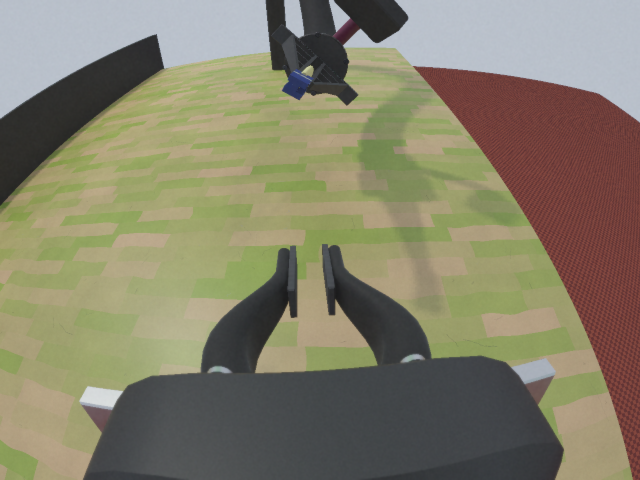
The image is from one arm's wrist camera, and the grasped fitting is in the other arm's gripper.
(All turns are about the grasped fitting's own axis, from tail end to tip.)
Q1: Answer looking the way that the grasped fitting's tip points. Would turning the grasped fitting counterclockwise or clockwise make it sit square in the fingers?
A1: counterclockwise
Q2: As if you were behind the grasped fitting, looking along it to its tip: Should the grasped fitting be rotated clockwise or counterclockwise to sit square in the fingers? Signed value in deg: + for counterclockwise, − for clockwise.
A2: 15
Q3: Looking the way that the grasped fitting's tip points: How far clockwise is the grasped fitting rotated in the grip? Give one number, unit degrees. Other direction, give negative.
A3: 15
